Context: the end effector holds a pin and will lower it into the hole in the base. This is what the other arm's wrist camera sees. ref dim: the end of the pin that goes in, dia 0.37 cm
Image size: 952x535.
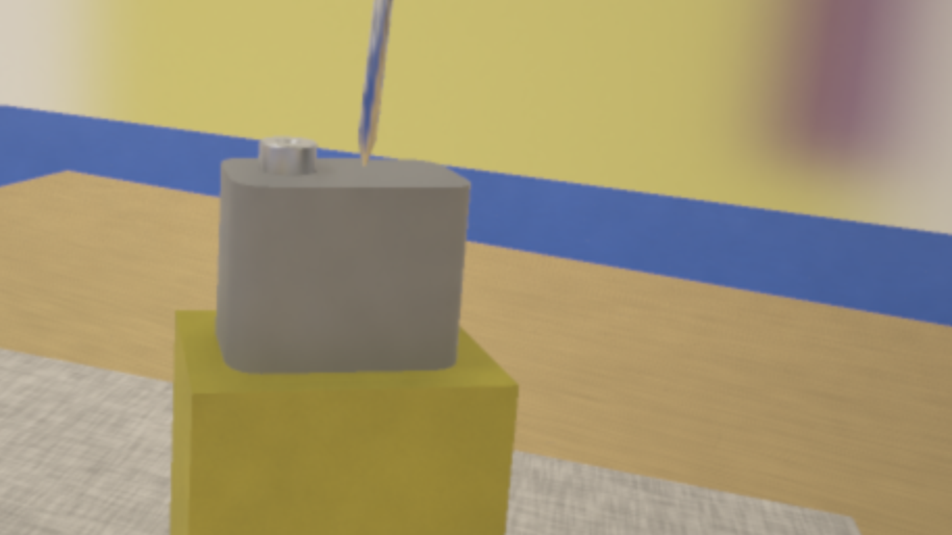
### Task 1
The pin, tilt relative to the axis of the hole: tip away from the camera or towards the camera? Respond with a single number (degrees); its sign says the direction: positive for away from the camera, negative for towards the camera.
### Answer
0
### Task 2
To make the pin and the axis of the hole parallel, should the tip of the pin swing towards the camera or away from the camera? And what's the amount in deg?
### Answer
0°
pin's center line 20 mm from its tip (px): (375, 66)
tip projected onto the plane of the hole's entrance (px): (363, 167)
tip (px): (363, 166)
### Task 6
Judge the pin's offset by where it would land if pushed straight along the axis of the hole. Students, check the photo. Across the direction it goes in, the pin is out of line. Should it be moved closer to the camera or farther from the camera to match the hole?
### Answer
Farther
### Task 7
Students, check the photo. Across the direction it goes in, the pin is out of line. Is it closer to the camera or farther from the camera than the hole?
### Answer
Closer
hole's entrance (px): (288, 141)
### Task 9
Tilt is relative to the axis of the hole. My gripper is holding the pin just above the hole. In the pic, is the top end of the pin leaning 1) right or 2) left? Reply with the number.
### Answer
1
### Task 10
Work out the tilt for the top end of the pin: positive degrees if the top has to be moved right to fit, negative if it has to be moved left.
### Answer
-3°
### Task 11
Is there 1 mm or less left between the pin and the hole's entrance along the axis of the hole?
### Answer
yes
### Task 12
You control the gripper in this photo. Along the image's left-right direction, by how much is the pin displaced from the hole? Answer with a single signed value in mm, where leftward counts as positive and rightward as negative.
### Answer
-16 mm
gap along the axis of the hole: 0 mm
